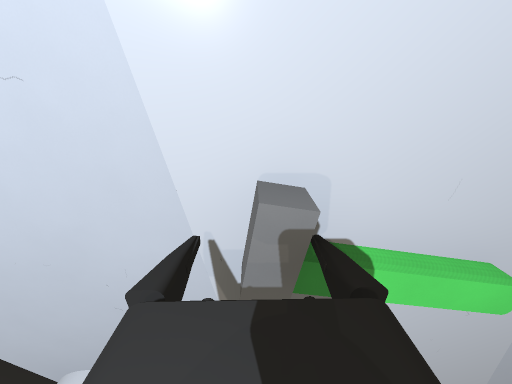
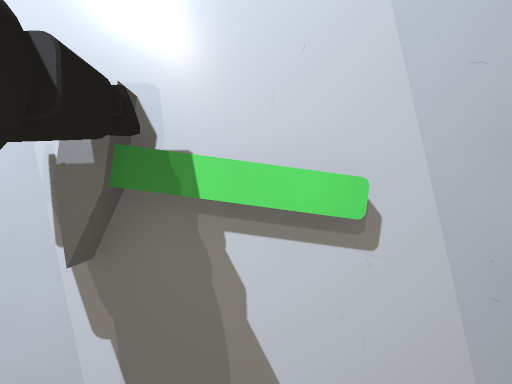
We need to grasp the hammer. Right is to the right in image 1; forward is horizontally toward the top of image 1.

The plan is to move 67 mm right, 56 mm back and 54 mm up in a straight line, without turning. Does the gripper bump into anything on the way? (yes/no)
no
